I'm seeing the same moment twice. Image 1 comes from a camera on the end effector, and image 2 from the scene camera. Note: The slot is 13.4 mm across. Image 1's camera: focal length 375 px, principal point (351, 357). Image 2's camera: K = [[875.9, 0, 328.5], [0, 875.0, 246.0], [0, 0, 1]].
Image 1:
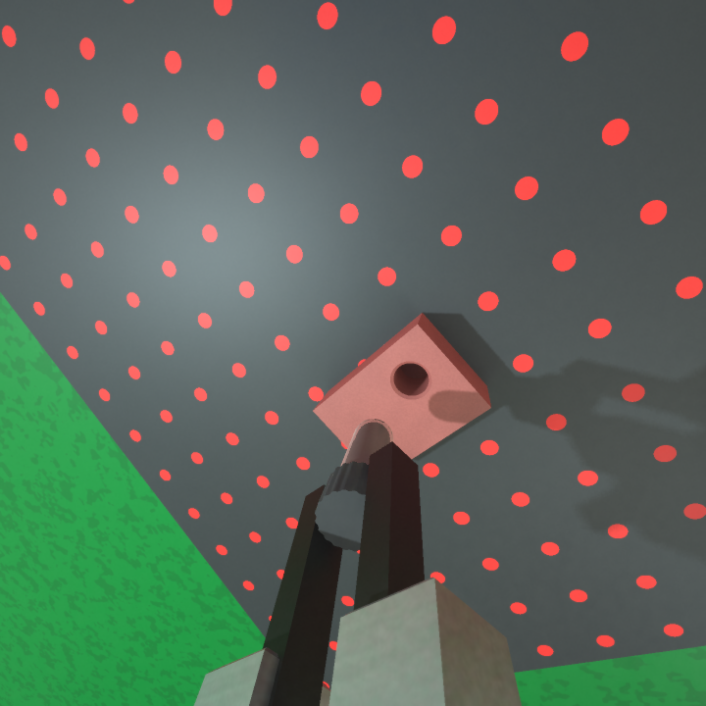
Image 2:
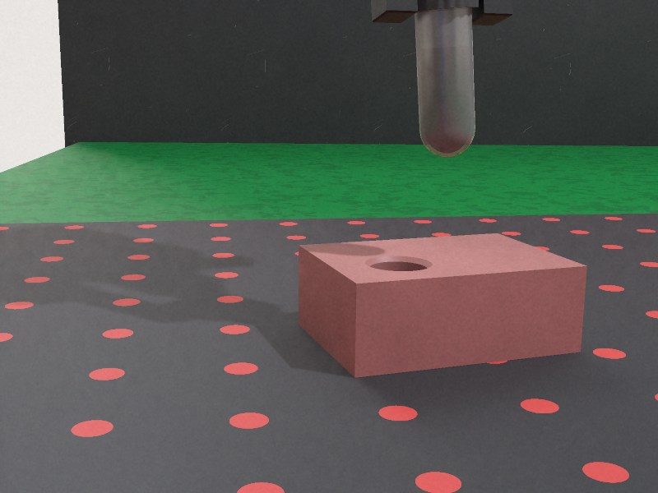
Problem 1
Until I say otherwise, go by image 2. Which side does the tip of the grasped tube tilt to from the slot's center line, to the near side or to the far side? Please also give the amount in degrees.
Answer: far side, 1°

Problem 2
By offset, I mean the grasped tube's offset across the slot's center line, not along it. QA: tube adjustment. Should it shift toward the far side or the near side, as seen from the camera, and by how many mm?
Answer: Near side, 5.5 mm

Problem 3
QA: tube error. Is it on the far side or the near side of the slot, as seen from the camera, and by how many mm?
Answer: Far side, 5.5 mm

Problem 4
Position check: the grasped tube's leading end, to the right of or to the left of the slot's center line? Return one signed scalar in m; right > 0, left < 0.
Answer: 0.0106

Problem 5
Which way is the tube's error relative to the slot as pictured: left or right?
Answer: Right
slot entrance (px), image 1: (410, 380)
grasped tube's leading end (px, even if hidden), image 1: (375, 429)
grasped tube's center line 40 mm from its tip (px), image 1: (353, 508)
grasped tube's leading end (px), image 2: (448, 156)
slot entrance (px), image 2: (398, 263)
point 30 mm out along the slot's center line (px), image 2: (402, 133)
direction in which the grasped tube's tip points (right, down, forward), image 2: [0.07, 0.97, 0.22]
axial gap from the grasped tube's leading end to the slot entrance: 0.0246 m
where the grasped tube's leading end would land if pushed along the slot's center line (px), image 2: (444, 259)
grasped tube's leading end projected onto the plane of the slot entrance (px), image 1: (388, 399)
